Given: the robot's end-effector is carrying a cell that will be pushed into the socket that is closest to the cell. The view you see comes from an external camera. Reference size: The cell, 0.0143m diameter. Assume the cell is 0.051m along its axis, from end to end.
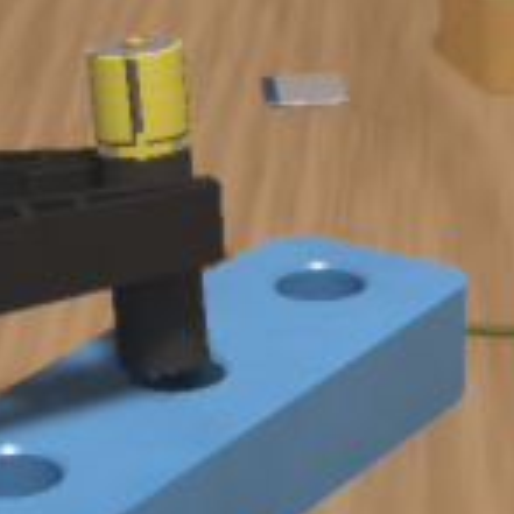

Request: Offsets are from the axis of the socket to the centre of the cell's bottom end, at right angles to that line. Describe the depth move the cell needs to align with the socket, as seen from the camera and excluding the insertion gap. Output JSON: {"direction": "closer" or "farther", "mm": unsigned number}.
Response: {"direction": "farther", "mm": 4.4}
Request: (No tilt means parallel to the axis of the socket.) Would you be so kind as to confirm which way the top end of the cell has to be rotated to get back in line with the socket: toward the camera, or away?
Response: Toward
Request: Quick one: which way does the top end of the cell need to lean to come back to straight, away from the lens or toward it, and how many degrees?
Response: Toward the lens, 6.2°
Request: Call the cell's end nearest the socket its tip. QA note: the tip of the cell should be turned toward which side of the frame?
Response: Left
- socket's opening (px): [176, 369]
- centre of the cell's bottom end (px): [164, 361]
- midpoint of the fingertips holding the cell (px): [202, 200]
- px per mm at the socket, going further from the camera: 2.6
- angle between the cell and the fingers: 88.6°
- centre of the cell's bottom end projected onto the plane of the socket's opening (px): [165, 381]
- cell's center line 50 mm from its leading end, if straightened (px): [151, 53]
